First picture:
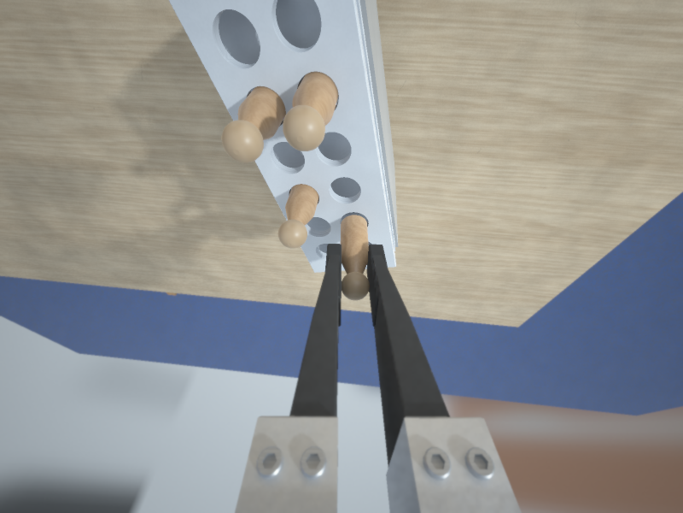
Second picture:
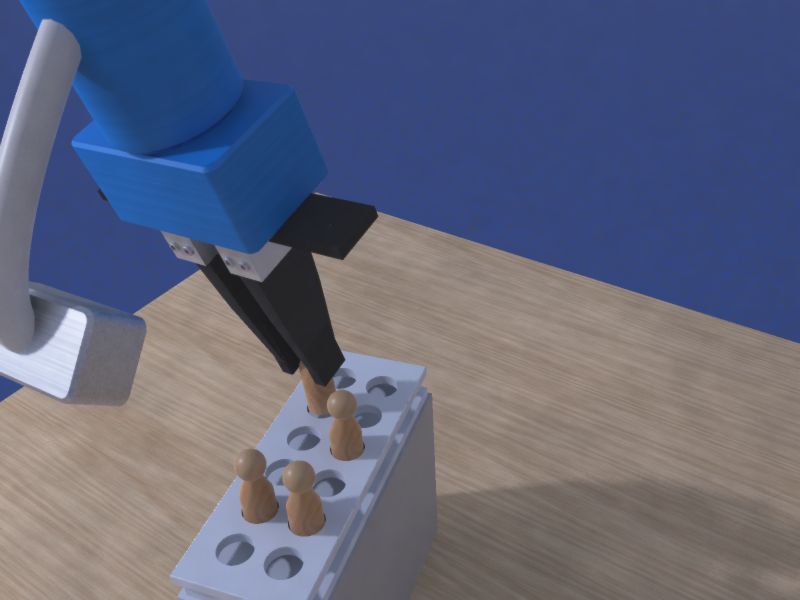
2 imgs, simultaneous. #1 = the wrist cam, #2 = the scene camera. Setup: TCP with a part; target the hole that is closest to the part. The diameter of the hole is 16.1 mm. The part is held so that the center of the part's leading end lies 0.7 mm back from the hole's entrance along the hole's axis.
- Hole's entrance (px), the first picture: x=354, y=223
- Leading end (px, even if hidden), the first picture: x=353, y=224
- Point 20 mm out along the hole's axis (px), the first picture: x=351, y=249
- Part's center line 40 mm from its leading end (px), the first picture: x=355, y=283
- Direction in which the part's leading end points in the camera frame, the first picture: [0.01, -0.76, 0.64]
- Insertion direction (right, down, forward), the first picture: [0.10, -0.76, 0.64]
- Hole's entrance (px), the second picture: x=323, y=406
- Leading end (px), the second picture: x=323, y=405
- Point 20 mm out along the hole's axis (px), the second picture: x=318, y=375
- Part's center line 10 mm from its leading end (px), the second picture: x=320, y=389
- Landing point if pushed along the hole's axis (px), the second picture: x=323, y=406
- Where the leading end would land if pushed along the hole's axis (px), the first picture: x=354, y=223
